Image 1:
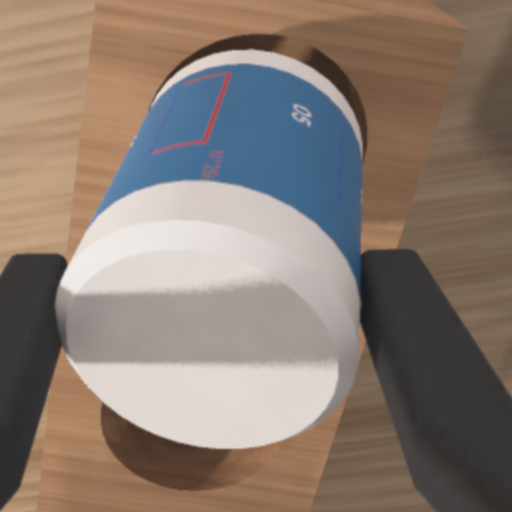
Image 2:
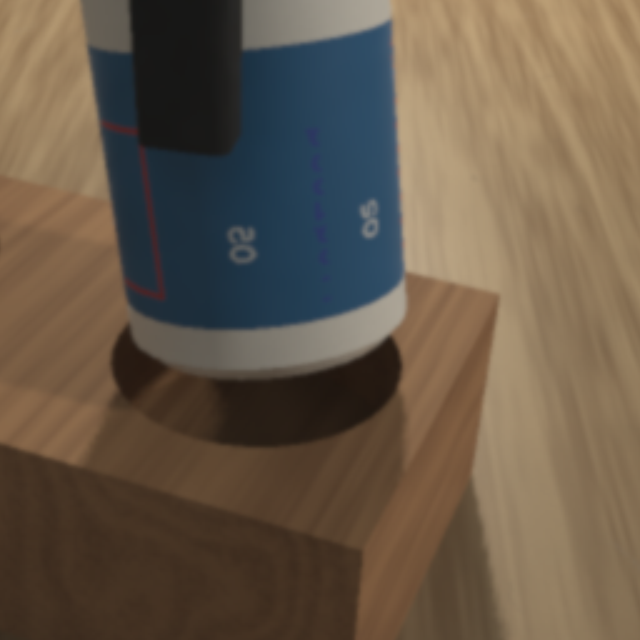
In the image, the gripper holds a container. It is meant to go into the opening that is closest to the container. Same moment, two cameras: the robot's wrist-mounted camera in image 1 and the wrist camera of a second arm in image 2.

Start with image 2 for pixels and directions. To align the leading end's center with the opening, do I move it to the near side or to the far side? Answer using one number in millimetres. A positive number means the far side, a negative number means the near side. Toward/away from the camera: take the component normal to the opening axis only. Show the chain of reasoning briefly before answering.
Image 2: leading end at (270, 331), opening at (257, 357)
Image 1: leading end at (252, 145), opening at (254, 145)
Let g be the gap along the axis, d the offset away from image 2's camera, and s the offset to the right in image 2
s ≈ 1.5 mm
In image 2 it looks 3.2 mm out along the axis: 0.82 g + 0.57 d = 3.2
In image 1 it looks -0.4 mm across the axis (right is positive): -1.0 d - 0.04 s = -0.4
Solving: g = 3.7 mm, d = 0.3 mm
So: -0.3
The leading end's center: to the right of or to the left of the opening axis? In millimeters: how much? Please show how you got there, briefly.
Leading end at (270, 331), opening at (257, 357)
Gap along the axis ≈ 3.6 mm
Pushed straight in, it lands at (270, 356)
Its miss has a component of 12.4 px right
Scale that way ≈ 8.18 px/mm
Offset = 12.4 / 8.18 = 1.5 mm
So: 1.5 mm right
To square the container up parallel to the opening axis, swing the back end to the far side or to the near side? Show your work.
If it were straight, the container would be seen about 57° from end-on
It's seen about 69° from end-on
Its back end leans 69 - 57 = 12° to the far side, so its leading end points to the near side
So: Near side
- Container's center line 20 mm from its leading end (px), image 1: (232, 222)
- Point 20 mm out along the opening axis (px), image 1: (263, 199)
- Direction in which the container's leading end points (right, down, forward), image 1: [0.20, -0.55, 0.81]
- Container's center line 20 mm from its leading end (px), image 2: (254, 167)
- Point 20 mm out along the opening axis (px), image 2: (260, 210)
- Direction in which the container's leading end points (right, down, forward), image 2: [0.07, 0.90, 0.44]
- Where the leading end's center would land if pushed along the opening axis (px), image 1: (251, 136)
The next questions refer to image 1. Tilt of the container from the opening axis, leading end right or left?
Right
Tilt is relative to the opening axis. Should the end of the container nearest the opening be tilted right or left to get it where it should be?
left
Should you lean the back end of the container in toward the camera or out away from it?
toward
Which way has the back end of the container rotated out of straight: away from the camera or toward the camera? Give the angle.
Away from the camera, 7°
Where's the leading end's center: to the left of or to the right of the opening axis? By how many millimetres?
0.4 mm left
